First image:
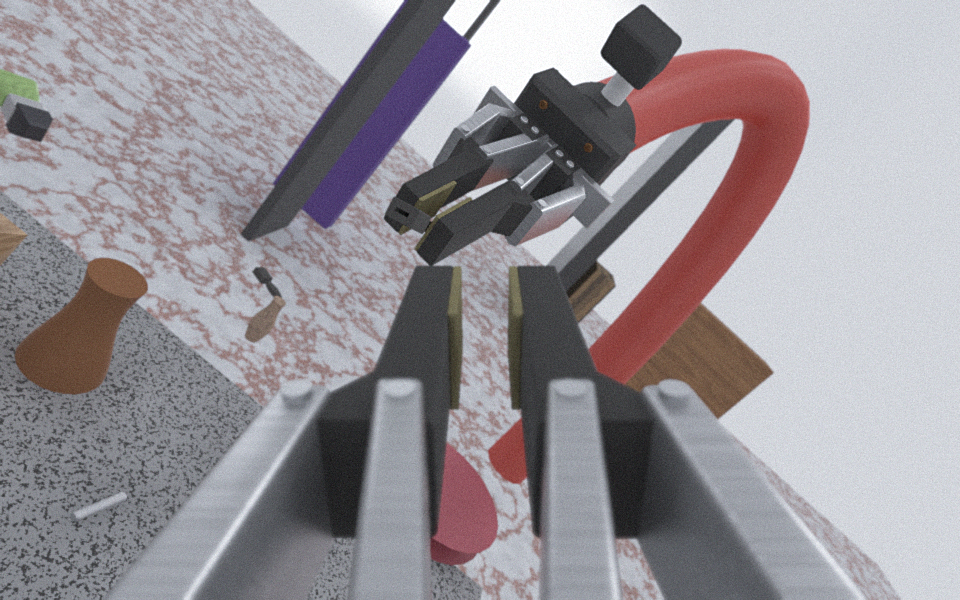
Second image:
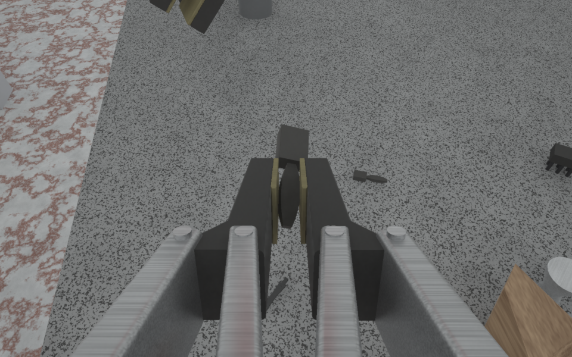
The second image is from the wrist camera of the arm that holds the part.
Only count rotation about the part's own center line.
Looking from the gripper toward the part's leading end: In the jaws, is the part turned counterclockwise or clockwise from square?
Clockwise

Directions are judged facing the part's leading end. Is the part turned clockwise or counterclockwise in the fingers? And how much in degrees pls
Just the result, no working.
16° counterclockwise

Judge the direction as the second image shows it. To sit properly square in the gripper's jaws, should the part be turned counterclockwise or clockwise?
Counterclockwise

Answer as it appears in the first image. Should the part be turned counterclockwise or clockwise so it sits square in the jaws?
Clockwise
